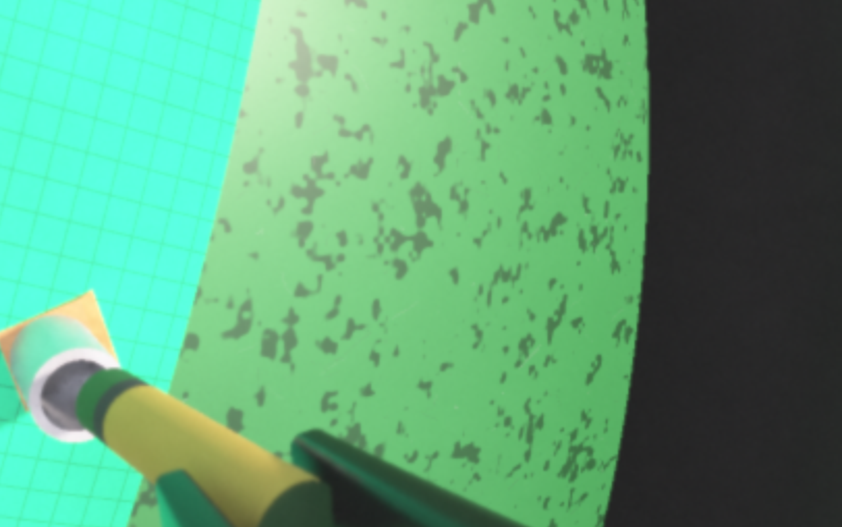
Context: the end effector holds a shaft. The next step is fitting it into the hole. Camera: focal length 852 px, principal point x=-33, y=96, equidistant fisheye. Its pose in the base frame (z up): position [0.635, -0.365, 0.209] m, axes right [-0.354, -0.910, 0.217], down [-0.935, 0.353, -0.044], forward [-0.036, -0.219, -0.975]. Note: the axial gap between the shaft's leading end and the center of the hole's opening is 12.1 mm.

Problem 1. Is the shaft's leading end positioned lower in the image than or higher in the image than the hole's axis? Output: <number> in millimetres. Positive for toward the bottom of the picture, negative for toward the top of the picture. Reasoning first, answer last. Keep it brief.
Tip at x=109, y=402, hole at x=79, y=396
Gap along the axis ≈ 12.1 mm
Pushed straight in, it lands at x=95, y=384
Its miss has a component of 11.1 px toward the top of the picture
Scale that way ≈ 4.07 px/mm
Offset = 11.1 / 4.07 = 2.7 mm
Answer: -2.7

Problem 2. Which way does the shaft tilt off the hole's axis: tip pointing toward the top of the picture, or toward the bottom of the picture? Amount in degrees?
Down, 2 degrees

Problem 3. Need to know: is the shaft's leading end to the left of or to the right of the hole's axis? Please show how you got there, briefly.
Tip at x=109, y=402, hole at x=79, y=396
Gap along the axis ≈ 12.1 mm
Pushed straight in, it lands at x=95, y=384
Its miss has a component of 16.3 px right
Scale that way ≈ 4.28 px/mm
Offset = 16.3 / 4.28 = 3.8 mm
Answer: Right

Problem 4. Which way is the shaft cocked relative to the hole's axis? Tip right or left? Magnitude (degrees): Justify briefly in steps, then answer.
Tip at x=109, y=402
50 mm back along its center line: x=236, y=488
If it were straight, that would be at x=186, y=504
The difference has a component of 51.2 px right
At about 5.74 px/mm, that's 51.2 / 5.74 = 8.9 mm
Its back end leans asin(8.9 / 50) = 10° that way, so its tip points left
Answer: Left, 10 degrees

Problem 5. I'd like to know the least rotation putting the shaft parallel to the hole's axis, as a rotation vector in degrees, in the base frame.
[-10, 2, 0]

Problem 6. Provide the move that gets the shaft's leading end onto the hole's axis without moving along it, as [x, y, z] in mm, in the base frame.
[-1.2, 4.5, -0.6]

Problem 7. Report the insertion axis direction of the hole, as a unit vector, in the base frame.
[0.00, -0.13, -0.99]

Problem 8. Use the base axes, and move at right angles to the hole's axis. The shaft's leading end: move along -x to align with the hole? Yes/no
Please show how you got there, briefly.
Move right ≈ -3.8 mm, along [-0.36, -0.93, 0.12]
Move toward the bottom of the picture ≈ 2.7 mm, along [-0.93, 0.35, -0.05]
x: -3.8 × -0.36 + 2.7 × -0.93 = -1.1 mm
Answer: Yes
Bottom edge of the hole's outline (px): x=77, y=431
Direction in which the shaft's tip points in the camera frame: [-0.27, 0.03, 0.96]
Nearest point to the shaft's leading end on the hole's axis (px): x=91, y=414
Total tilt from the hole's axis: 10 degrees
